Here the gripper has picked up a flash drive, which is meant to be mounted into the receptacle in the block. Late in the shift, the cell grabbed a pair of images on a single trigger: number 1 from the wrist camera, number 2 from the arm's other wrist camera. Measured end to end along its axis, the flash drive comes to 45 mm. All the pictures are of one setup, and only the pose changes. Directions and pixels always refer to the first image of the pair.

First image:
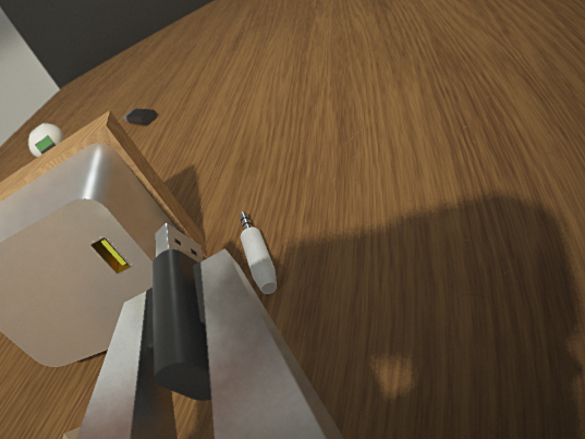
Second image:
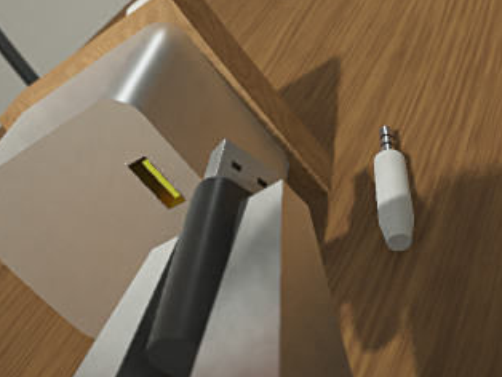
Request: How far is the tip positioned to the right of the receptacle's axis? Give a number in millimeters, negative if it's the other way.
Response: 17.6

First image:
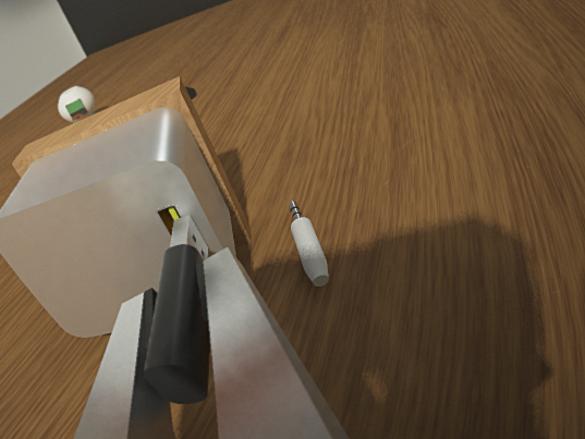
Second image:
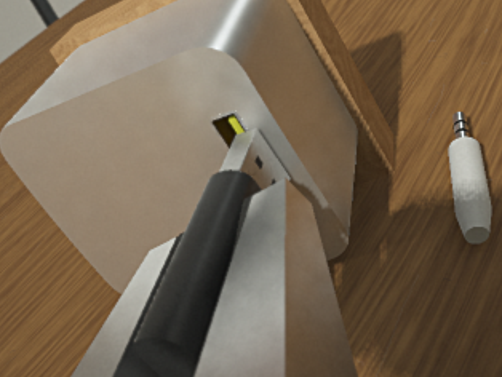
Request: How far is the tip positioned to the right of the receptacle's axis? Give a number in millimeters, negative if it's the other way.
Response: 4.0

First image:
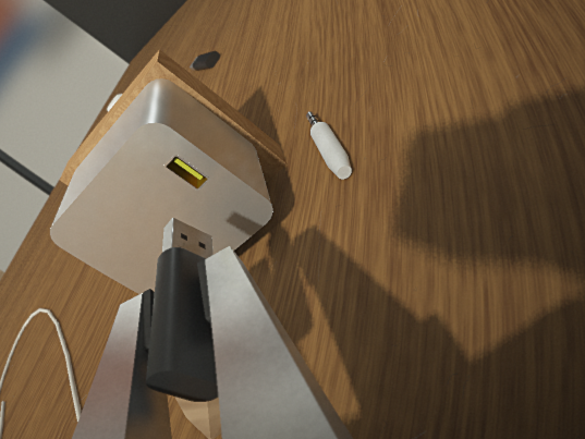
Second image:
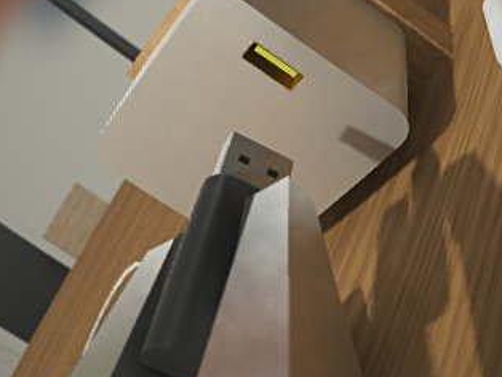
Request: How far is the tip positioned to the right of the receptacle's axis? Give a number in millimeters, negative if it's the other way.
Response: 0.3

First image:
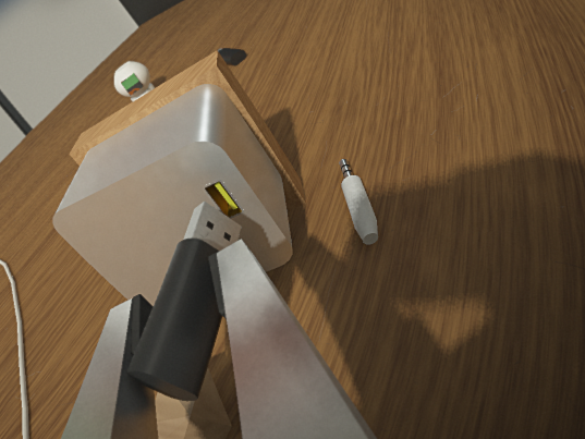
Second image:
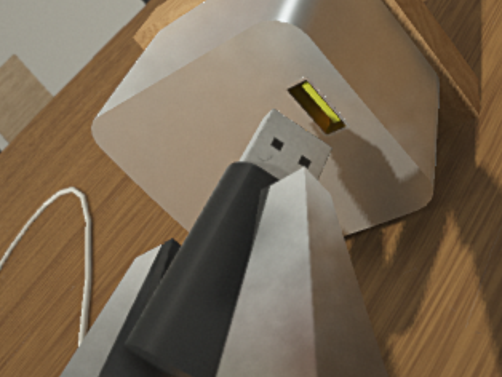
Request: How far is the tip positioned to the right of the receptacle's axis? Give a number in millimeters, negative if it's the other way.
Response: -1.2

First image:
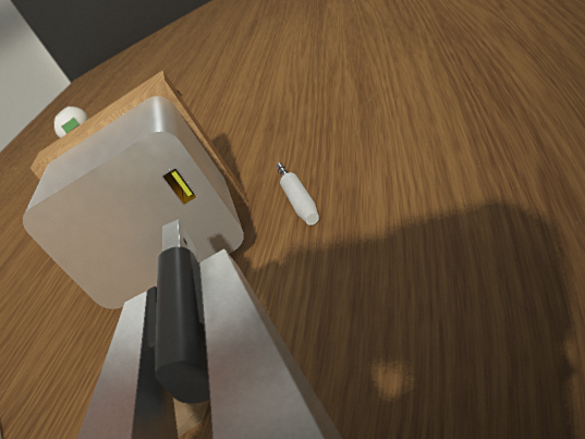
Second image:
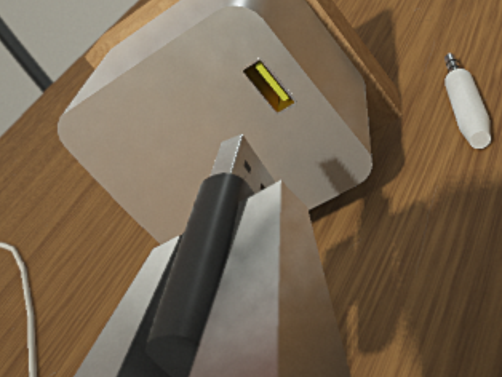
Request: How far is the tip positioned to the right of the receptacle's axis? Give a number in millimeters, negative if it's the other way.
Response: -1.7

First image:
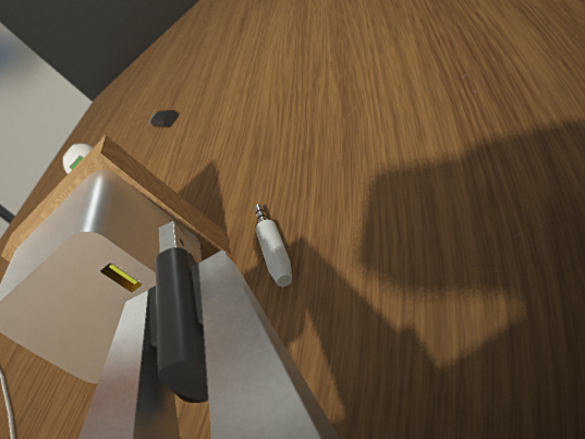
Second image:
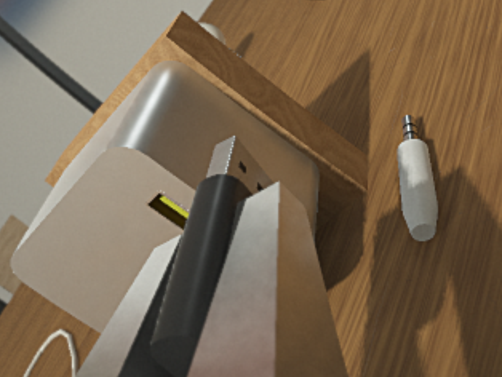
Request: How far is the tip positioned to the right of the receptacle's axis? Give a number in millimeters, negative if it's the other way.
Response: 14.8
